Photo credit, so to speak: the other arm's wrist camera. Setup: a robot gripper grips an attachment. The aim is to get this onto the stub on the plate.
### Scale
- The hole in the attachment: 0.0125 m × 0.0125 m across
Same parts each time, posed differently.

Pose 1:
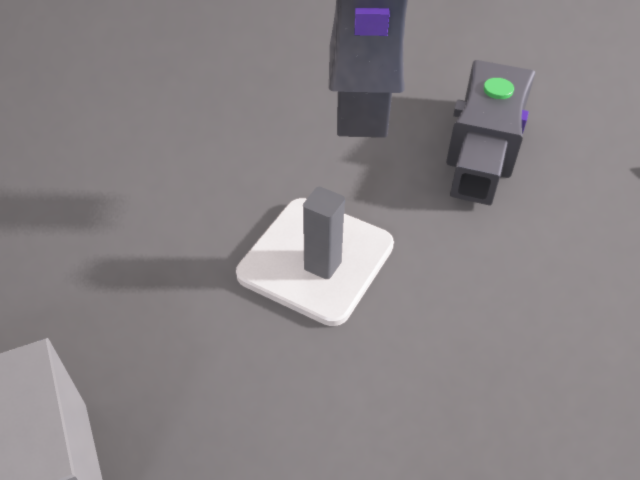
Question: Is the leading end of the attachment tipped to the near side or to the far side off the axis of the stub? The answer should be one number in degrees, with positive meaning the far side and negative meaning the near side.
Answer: 0.0

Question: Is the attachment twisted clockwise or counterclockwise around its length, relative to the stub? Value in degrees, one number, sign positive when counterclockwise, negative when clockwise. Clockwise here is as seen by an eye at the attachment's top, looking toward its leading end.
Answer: +27.9
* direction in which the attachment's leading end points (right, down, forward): [-0.01, 0.65, 0.76]

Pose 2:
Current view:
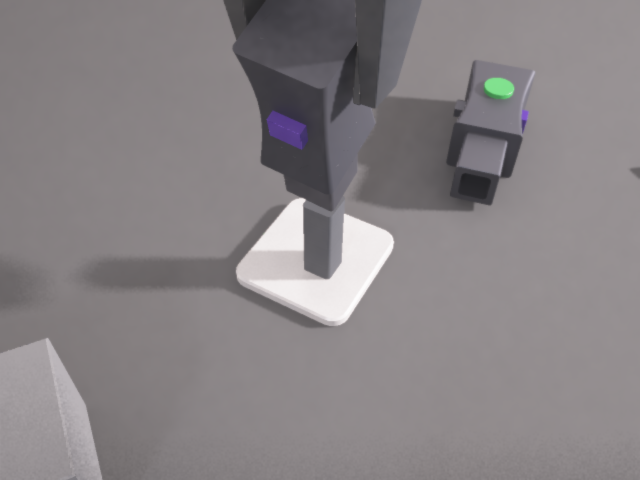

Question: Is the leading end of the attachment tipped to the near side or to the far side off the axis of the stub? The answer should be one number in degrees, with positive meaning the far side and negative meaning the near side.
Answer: +17.3

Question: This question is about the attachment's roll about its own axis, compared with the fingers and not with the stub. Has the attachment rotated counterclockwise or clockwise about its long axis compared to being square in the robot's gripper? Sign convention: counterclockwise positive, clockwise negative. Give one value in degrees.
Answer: -1.2

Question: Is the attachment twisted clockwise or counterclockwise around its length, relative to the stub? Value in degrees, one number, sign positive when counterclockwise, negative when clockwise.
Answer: 0.0
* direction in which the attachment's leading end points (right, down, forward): [0.05, 0.39, 0.92]

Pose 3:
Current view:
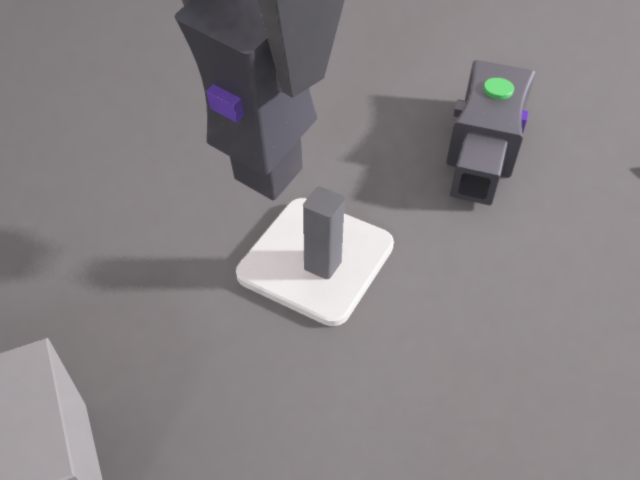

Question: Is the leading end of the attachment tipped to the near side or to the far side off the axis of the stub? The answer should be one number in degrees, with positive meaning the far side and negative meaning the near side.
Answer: +10.6

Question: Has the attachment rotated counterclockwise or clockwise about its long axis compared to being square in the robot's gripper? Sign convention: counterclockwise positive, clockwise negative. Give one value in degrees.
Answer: +8.4

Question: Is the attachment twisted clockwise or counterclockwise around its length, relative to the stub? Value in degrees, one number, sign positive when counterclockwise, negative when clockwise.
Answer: -5.0
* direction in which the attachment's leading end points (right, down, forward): [0.01, 0.49, 0.87]

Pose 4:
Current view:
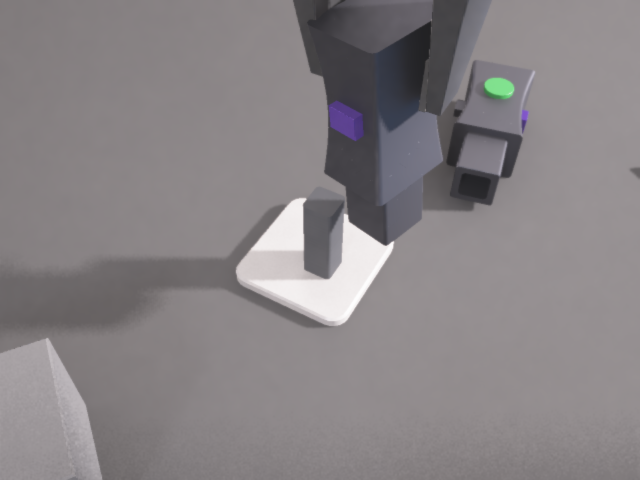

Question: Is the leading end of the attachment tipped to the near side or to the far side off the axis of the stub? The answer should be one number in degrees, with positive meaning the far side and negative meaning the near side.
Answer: -2.2

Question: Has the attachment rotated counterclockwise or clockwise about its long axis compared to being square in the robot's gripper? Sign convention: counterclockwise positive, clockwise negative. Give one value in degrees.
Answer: -18.0

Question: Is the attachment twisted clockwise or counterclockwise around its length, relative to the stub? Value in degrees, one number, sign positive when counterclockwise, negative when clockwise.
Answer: -18.0
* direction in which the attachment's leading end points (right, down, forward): [0.09, 0.68, 0.73]

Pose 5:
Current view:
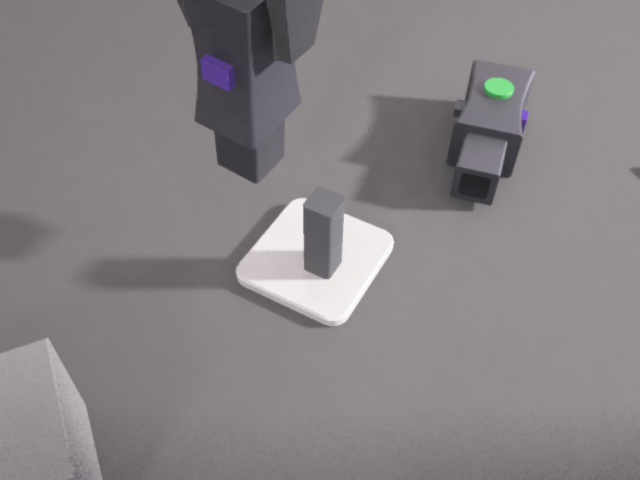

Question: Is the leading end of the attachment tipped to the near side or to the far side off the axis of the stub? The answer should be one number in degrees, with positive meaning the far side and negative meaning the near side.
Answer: +4.4

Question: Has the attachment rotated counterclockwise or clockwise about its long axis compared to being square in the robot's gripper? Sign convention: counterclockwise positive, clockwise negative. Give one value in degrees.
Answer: -0.3

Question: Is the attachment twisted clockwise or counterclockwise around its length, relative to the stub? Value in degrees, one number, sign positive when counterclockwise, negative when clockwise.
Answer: -2.9
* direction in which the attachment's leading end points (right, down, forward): [-0.05, 0.59, 0.81]

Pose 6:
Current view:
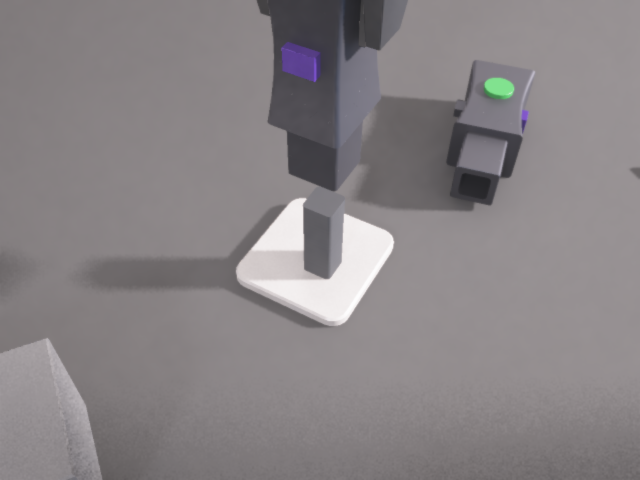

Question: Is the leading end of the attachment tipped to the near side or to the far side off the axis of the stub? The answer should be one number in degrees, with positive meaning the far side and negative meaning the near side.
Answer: 0.0

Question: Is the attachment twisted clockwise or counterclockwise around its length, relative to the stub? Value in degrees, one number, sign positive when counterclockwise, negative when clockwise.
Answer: 0.0
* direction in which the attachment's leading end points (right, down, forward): [-0.01, 0.65, 0.76]

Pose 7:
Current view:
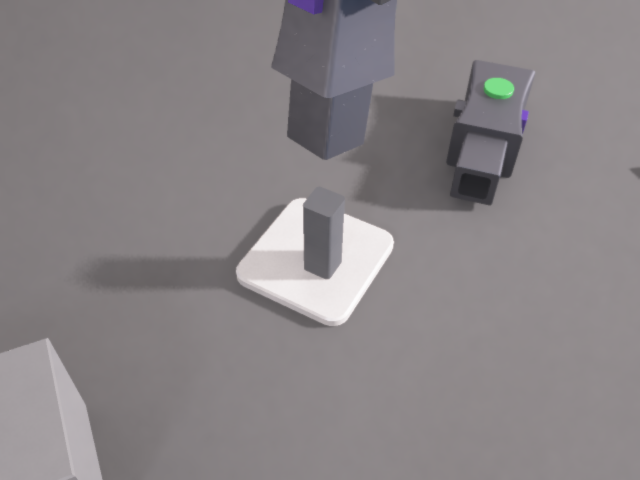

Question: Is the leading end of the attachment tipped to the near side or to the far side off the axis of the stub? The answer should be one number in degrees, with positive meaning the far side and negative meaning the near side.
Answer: -10.2

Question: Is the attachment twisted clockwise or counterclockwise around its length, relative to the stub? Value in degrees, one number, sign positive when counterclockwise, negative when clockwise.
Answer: -17.3
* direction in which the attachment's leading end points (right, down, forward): [-0.10, 0.77, 0.63]
